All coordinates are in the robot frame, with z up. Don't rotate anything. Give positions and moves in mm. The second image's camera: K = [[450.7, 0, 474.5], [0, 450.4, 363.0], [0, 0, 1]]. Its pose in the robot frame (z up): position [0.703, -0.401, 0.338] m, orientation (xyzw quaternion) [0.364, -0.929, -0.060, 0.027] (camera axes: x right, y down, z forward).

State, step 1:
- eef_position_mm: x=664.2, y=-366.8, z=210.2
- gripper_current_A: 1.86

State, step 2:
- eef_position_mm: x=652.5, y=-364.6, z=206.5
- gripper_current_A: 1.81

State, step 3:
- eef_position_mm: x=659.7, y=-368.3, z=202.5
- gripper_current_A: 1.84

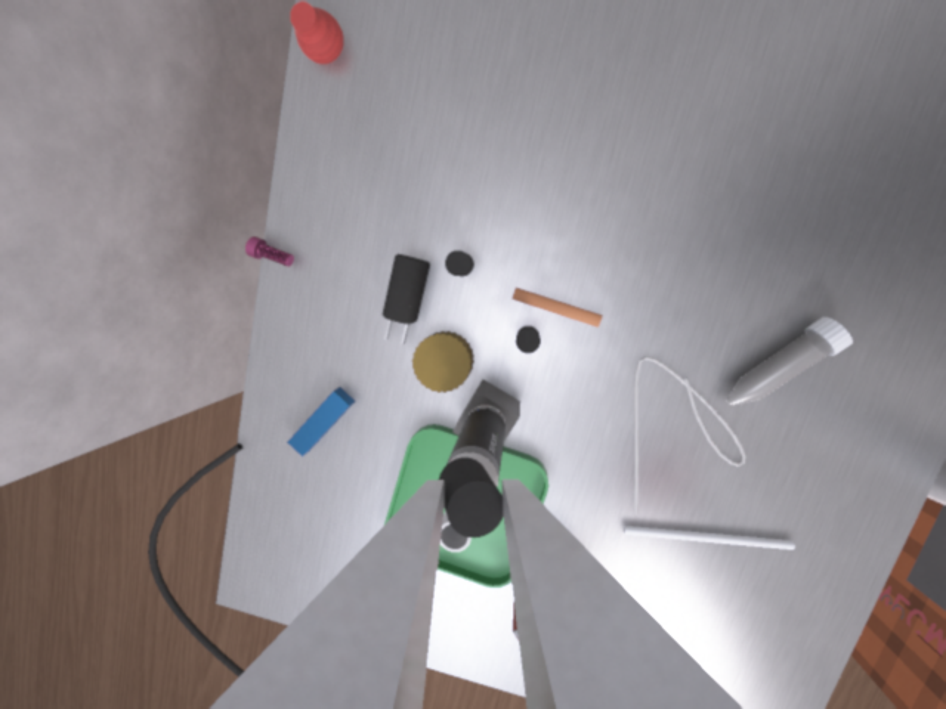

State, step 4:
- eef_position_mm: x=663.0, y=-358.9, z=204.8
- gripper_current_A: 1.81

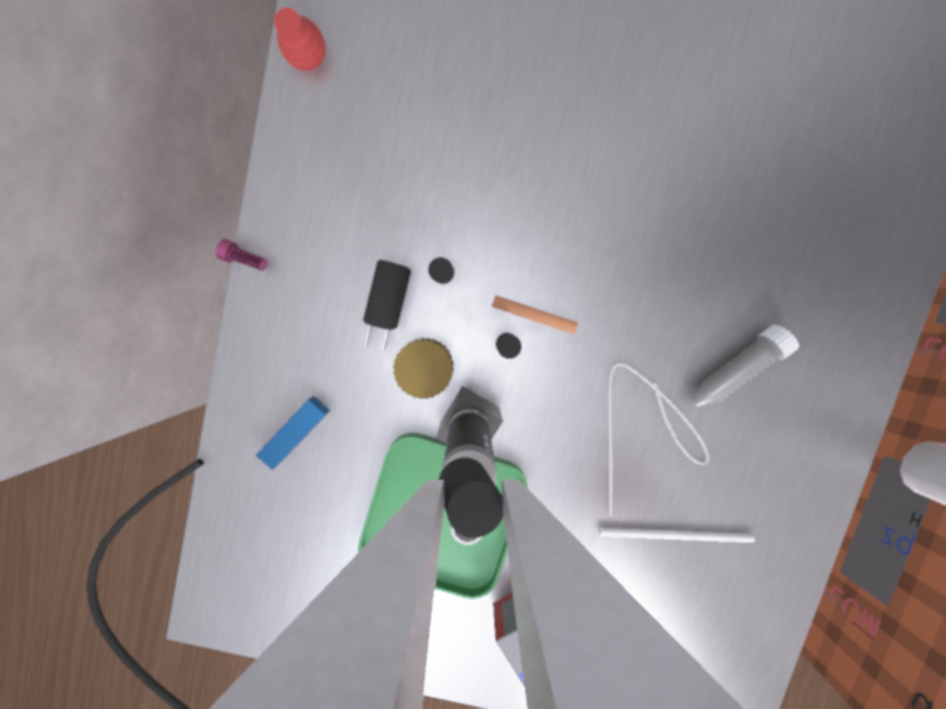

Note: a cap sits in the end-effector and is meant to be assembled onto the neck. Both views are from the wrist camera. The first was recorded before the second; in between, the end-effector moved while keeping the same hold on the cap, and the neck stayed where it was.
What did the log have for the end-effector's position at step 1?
x=664.2, y=-366.8, z=210.2
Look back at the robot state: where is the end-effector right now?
x=663.0, y=-358.9, z=204.8
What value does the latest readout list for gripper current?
1.81 A
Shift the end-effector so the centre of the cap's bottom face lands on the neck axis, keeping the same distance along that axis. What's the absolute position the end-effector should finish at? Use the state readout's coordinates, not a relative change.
x=645.8, y=-342.4, z=204.8
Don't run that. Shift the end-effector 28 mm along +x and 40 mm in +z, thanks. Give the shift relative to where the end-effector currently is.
x=28.0, y=0.0, z=40.0
